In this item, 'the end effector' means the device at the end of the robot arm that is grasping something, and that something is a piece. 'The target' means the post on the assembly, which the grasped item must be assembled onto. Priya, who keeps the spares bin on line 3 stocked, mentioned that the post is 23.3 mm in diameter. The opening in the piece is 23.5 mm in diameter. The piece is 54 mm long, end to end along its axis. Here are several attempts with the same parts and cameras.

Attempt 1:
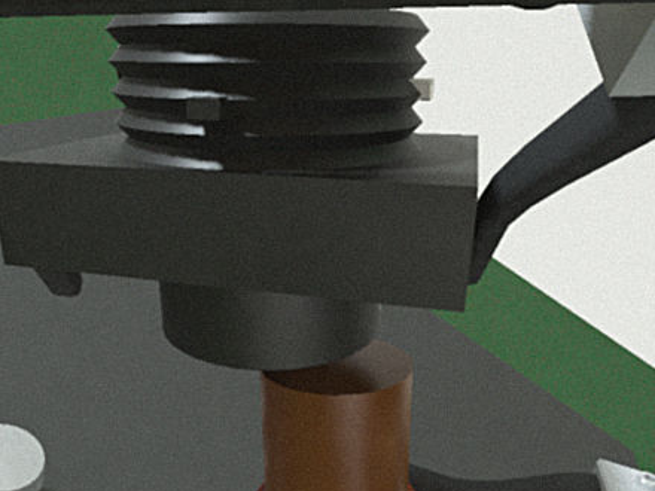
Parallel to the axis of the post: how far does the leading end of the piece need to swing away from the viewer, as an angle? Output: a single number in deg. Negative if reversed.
-4
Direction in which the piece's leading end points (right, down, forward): [0.00, 0.93, 0.37]

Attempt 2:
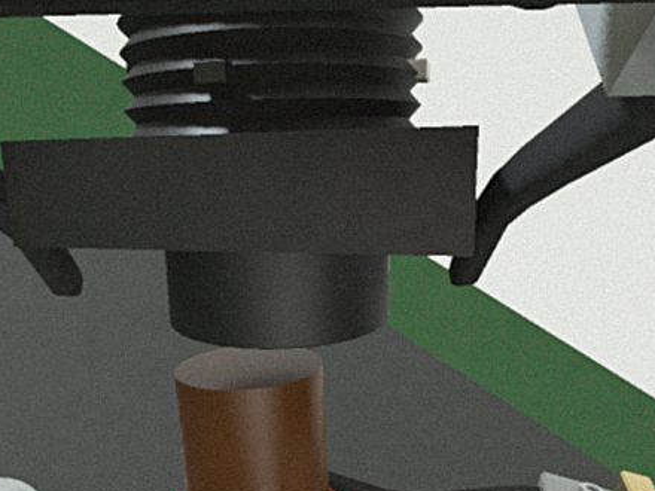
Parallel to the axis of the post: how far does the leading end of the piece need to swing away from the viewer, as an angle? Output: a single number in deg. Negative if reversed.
-2
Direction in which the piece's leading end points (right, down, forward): [0.02, 0.97, 0.24]

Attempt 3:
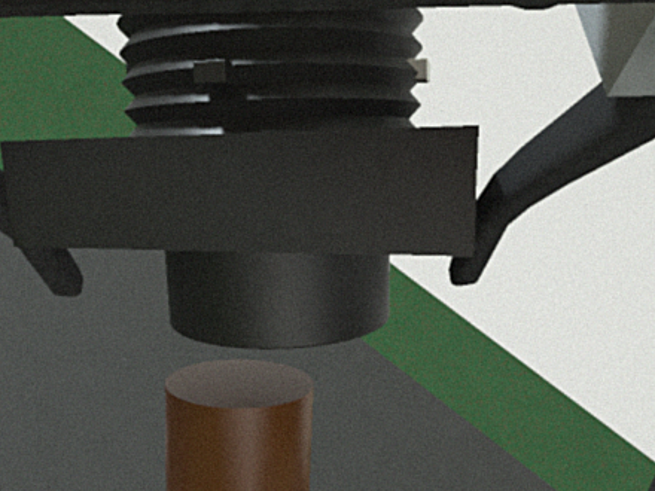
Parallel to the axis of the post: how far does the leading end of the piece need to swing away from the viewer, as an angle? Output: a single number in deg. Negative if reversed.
-2
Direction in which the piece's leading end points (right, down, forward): [0.02, 0.97, 0.24]

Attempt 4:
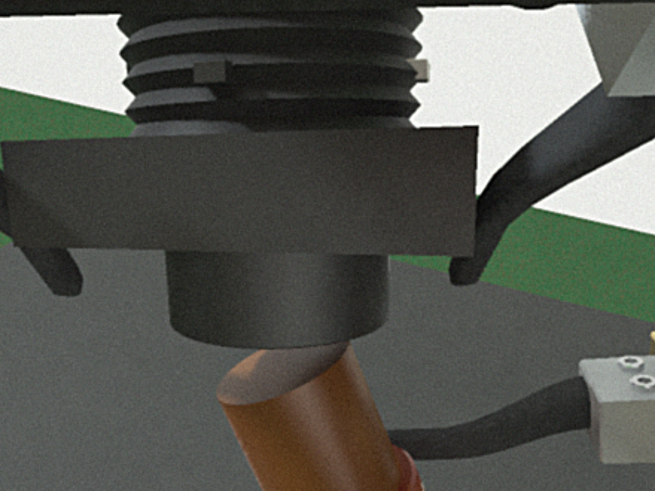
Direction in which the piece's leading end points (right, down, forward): [0.02, 0.97, 0.24]

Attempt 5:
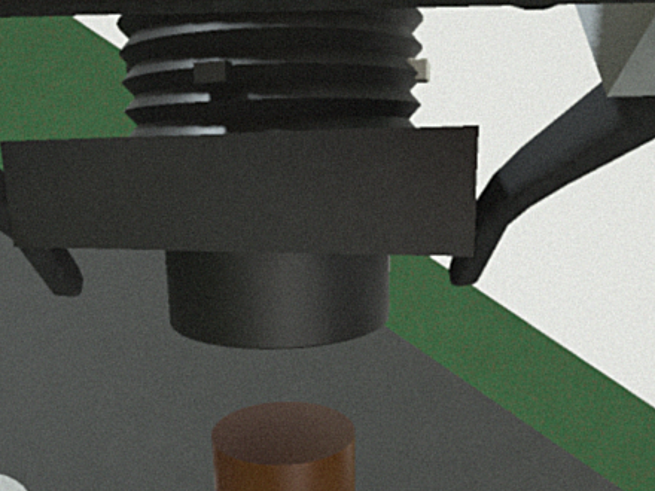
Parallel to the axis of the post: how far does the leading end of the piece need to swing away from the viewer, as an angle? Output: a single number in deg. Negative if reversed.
0
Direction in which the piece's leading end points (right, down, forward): [0.02, 0.97, 0.24]

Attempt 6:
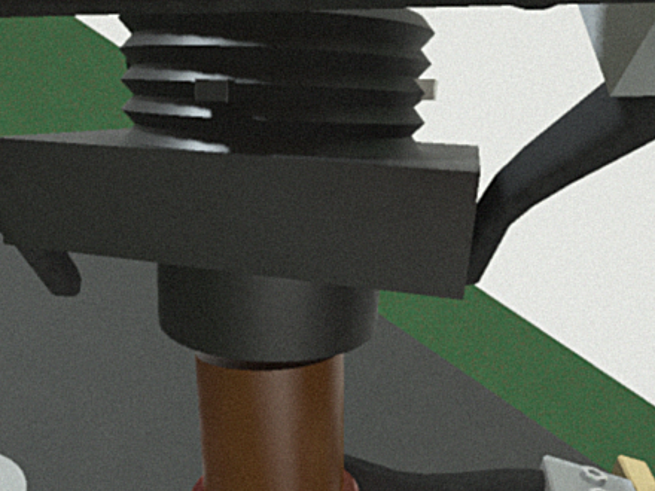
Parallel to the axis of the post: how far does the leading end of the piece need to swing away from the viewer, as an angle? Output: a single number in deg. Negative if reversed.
-5
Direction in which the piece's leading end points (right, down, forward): [-0.04, 0.95, 0.31]

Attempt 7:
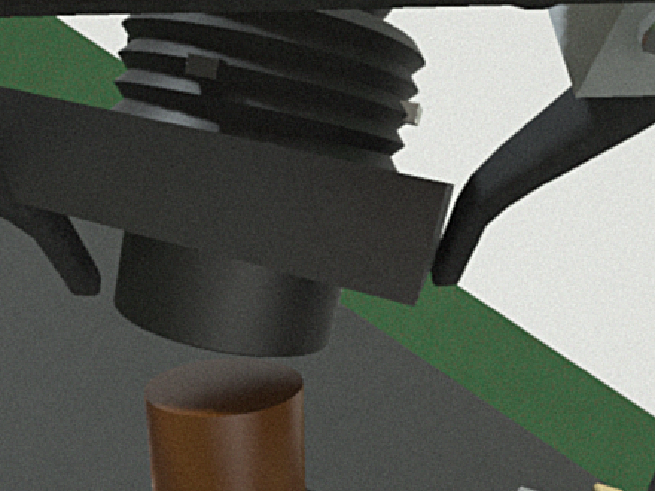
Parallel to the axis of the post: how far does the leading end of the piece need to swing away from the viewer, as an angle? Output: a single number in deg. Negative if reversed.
-2
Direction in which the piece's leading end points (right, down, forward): [-0.21, 0.95, 0.23]

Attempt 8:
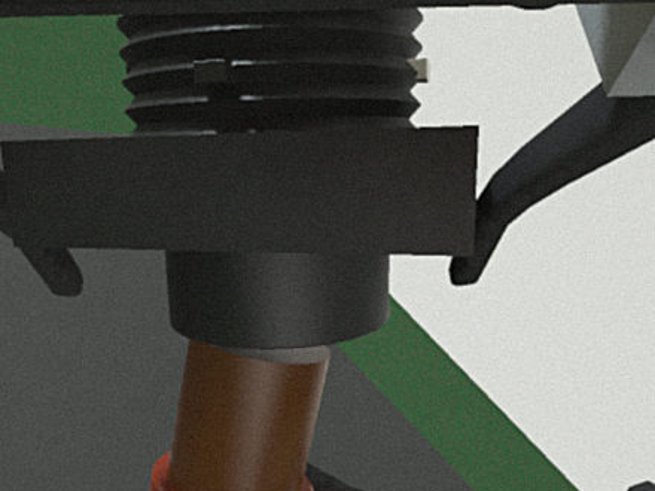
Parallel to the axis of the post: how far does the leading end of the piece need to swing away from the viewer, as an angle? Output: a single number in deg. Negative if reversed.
-3
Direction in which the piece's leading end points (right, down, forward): [0.02, 0.97, 0.24]
